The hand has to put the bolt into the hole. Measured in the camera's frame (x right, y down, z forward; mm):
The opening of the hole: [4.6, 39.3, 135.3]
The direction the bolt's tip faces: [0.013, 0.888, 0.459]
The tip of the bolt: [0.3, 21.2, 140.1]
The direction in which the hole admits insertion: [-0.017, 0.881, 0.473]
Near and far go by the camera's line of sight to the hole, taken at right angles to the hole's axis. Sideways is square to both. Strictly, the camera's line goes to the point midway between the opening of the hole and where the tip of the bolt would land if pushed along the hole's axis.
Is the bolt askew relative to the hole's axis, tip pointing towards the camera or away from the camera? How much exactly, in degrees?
Towards, 1°
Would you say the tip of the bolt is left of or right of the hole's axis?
Left
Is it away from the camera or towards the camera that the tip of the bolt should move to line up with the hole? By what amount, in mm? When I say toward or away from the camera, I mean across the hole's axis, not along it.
Towards, 12.6 mm
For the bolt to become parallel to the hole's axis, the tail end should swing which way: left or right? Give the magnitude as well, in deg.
Right, 2°
